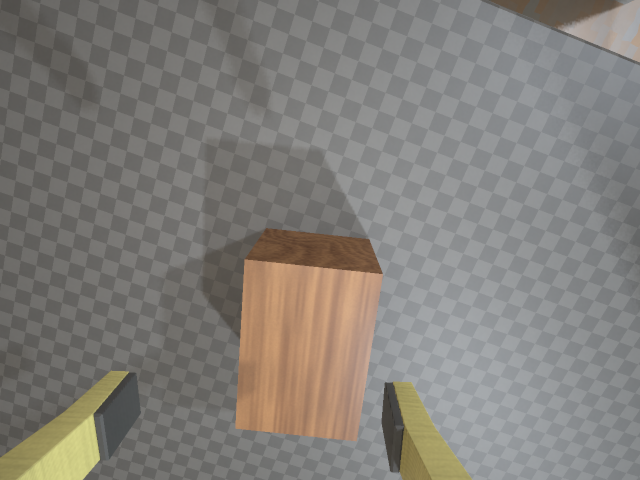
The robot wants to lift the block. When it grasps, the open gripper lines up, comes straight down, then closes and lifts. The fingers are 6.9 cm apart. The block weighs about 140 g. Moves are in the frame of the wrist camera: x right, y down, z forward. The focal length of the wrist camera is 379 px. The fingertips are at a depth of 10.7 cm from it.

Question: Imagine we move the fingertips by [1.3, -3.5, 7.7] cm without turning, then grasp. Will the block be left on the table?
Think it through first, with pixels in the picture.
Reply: Open fingertips: [242, 257] and [383, 262]
Their height above the table: 1.8 cm
Way in: clear.
The fingers overlap it by 3.5 cm from their tips.
Width at the pads: 5.5 cm
Once gripped, the pads press on it head-on.
Weight: about 140 g
Center of mass: [307, 326], 3.2 cm horizontally from the middle of where it's gripped
The pads can hold that.
Answer: No.
